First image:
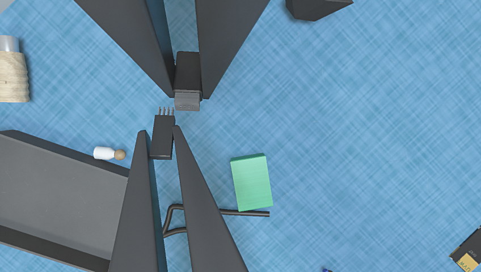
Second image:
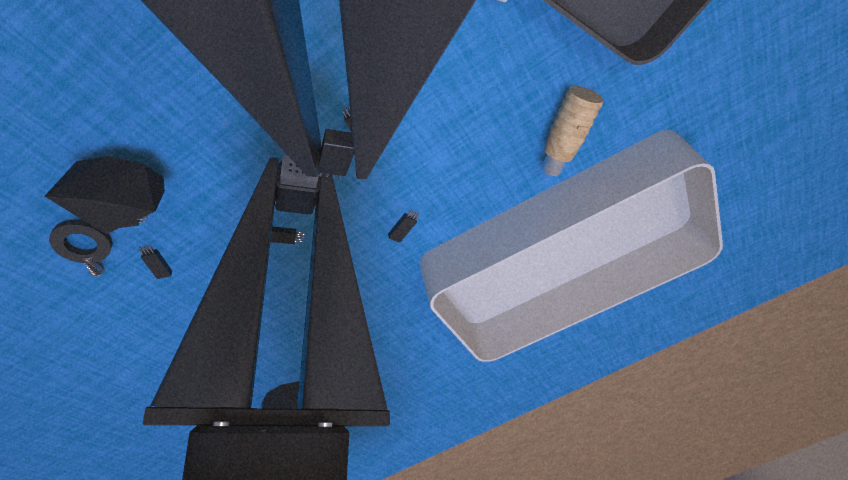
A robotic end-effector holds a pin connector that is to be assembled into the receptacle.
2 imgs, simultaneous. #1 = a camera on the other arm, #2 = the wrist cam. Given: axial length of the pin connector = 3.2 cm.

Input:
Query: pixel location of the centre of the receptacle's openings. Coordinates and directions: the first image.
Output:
(187, 107)

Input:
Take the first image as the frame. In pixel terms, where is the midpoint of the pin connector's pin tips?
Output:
(166, 108)

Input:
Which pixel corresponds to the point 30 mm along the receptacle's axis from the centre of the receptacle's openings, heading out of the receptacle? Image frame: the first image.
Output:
(183, 152)

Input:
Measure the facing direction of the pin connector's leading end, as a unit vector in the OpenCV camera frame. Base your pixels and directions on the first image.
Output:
[-0.01, -0.91, 0.42]

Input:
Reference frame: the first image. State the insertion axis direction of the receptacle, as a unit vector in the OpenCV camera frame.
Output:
[-0.01, -0.91, 0.42]

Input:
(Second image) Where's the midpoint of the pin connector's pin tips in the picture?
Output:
(330, 173)

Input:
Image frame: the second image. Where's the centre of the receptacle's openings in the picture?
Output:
(300, 168)

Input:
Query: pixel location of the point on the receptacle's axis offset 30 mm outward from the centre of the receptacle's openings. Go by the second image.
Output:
(305, 134)

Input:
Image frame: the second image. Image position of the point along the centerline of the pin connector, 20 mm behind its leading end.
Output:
(336, 152)

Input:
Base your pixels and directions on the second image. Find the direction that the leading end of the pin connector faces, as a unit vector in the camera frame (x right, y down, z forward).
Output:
[-0.29, 0.27, 0.92]

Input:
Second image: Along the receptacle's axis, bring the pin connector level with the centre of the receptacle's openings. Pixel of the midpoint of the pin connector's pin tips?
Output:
(329, 175)

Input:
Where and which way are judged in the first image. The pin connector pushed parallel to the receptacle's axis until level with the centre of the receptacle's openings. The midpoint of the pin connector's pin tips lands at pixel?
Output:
(166, 105)

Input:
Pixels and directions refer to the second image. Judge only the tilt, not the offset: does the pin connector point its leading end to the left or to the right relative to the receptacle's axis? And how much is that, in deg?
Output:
0.2° left

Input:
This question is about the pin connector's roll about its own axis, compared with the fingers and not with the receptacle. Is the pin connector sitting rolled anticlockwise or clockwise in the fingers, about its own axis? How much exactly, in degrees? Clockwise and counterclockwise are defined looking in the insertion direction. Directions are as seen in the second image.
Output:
0.6° clockwise

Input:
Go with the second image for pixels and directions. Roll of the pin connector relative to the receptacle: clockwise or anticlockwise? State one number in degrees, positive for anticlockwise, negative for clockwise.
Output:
0.0

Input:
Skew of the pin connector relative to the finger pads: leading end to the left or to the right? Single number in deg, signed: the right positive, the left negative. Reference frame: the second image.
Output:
-12.0
